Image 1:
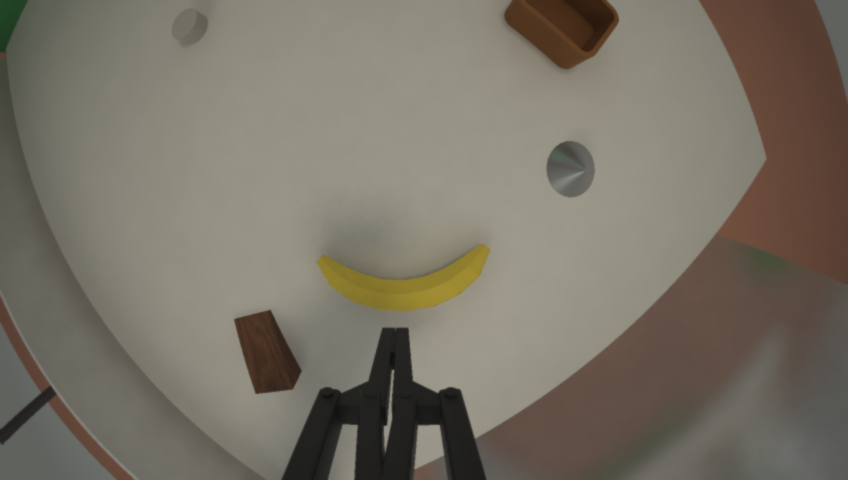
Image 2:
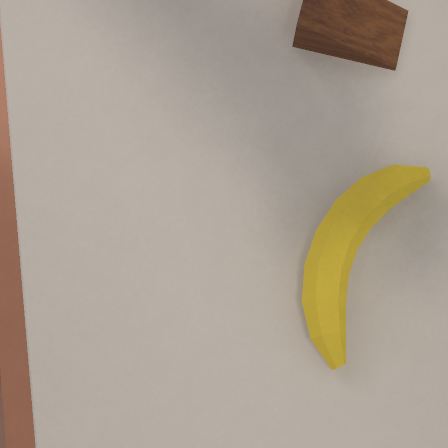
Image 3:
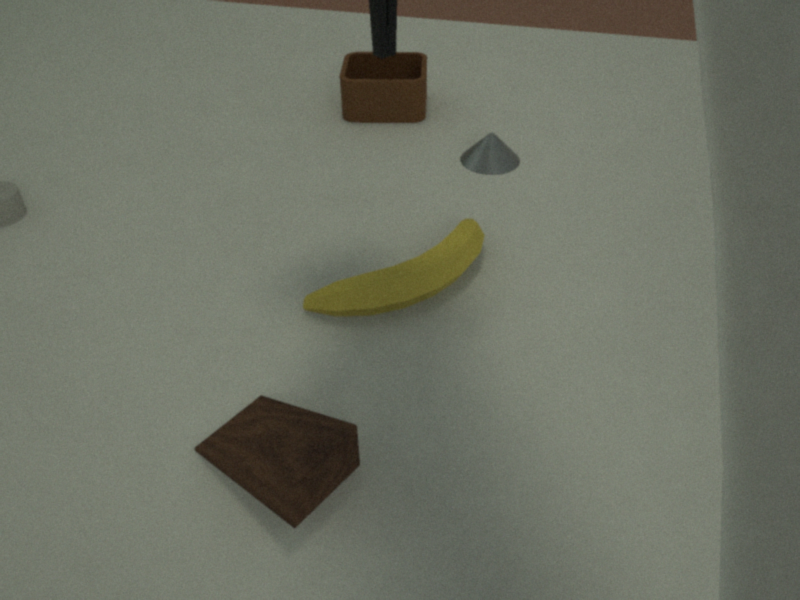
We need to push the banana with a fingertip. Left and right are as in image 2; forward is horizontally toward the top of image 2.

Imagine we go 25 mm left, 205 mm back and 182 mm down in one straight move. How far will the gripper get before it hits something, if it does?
About 235 mm
